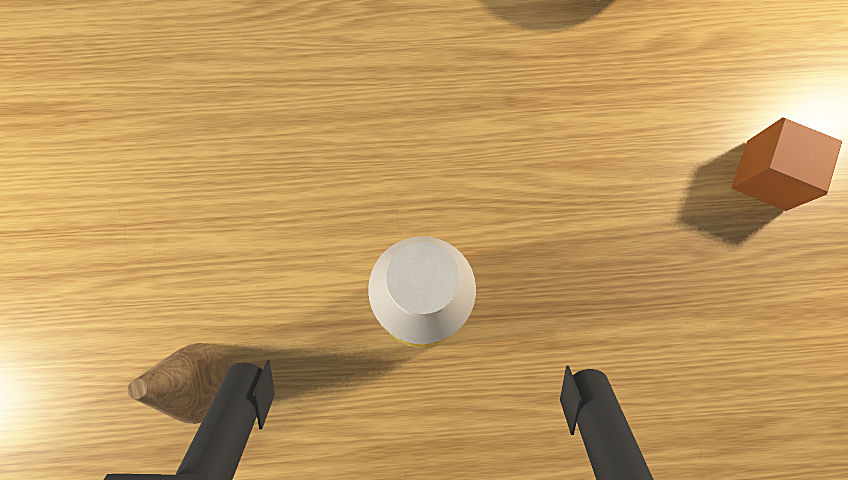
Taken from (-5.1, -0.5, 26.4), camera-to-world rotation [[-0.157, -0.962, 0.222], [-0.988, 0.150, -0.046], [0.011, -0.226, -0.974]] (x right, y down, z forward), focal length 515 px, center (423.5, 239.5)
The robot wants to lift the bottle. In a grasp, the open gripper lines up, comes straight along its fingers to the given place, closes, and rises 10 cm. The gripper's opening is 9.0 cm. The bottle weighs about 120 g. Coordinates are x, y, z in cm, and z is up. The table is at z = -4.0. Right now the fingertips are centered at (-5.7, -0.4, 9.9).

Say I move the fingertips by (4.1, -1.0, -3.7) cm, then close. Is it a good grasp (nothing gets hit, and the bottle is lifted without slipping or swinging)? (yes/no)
yes

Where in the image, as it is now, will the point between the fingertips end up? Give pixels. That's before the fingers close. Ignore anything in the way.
(426, 266)
